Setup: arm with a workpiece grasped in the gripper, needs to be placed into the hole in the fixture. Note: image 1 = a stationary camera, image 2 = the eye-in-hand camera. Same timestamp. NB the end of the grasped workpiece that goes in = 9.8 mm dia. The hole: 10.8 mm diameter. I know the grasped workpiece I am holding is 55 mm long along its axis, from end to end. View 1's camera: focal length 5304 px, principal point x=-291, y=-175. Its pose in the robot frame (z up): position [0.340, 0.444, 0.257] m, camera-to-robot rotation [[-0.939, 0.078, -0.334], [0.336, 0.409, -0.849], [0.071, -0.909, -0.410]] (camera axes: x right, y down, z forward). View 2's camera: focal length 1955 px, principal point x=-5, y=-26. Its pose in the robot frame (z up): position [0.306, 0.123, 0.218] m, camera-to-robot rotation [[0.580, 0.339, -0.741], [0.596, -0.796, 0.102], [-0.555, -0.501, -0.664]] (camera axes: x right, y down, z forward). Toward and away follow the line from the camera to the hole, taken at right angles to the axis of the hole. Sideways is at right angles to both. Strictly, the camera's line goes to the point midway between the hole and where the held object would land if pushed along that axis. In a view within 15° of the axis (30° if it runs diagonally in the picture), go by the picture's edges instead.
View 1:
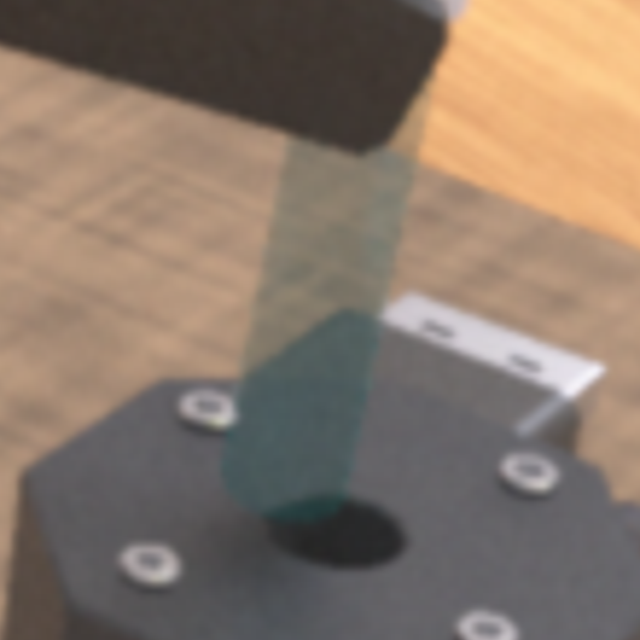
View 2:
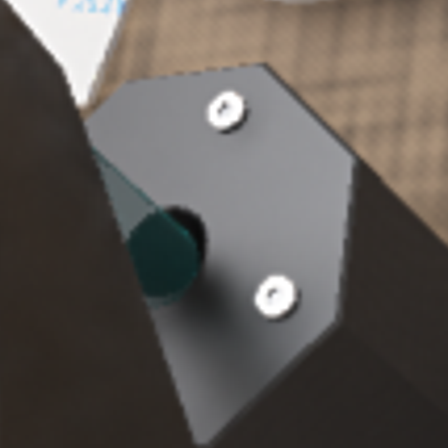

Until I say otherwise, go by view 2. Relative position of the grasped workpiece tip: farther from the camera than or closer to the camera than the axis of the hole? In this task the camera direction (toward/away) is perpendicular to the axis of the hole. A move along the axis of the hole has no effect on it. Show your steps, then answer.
View 2: leading end at x=165, y=271, hole at x=164, y=251
View 1: leading end at x=280, y=490, hole at x=336, y=530
Let g be the gap along the axis, d the offset away from view 2's camera, and s the offset downward in view 2
s ≈ 1.7 mm
In view 2 it looks -1.4 mm out along the axis: 0.64 g + 0.77 d = -1.4
In view 1 it looks -4.6 mm across the axis (right is positive): 0.89 d - 0.45 s = -4.6
Solving: g = 3.0 mm, d = -4.3 mm
Final answer: Closer
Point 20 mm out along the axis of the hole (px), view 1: x=367, y=305
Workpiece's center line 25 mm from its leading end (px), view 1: x=339, y=210
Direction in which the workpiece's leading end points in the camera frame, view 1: [-0.13, 0.90, 0.41]
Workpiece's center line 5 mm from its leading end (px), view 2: x=141, y=250
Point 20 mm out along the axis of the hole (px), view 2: x=72, y=176
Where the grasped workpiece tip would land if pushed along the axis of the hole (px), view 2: x=178, y=281
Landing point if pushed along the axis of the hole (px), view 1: x=276, y=523
